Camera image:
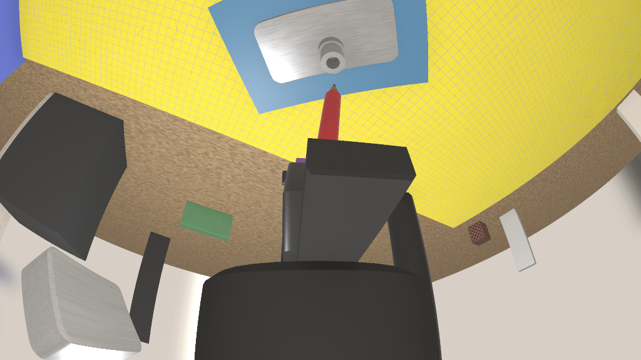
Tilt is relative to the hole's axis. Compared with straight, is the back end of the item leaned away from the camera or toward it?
Toward the camera

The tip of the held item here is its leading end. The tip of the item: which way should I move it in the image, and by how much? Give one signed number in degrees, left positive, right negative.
6°
